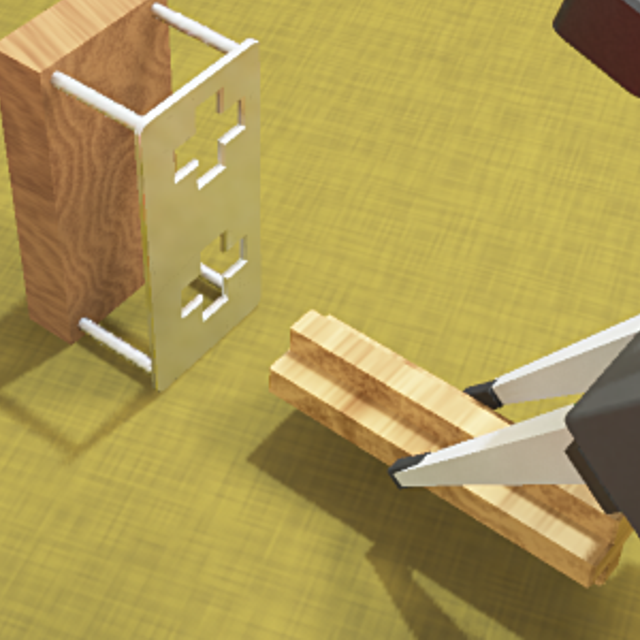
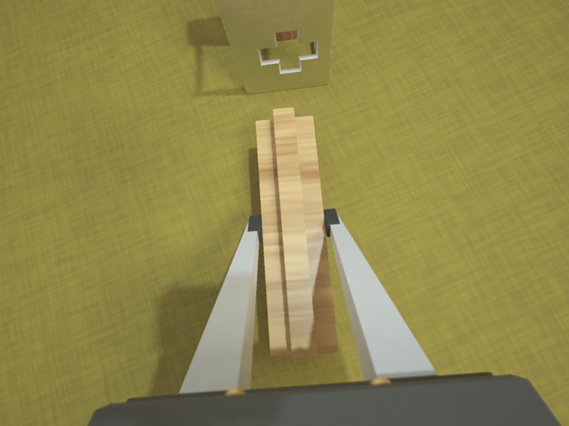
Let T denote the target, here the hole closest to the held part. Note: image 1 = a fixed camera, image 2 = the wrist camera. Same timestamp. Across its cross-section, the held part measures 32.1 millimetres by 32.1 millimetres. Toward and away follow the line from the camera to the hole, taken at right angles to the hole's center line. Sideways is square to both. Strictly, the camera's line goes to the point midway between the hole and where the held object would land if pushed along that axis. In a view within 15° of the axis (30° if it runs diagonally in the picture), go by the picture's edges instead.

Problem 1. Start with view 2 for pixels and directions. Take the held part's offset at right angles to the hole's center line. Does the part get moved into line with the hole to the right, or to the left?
right

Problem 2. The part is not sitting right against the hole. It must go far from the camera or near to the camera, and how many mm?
Near to the camera, by 5 mm.

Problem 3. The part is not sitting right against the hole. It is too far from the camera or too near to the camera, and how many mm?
Too far from the camera, by 5 mm.

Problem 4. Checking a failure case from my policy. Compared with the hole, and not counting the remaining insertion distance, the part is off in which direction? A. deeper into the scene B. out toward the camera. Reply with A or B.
A

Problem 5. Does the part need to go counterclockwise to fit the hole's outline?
Yes

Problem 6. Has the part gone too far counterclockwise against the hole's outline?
No

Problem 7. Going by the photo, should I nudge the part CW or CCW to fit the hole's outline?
Nudge it 2.8° CCW.
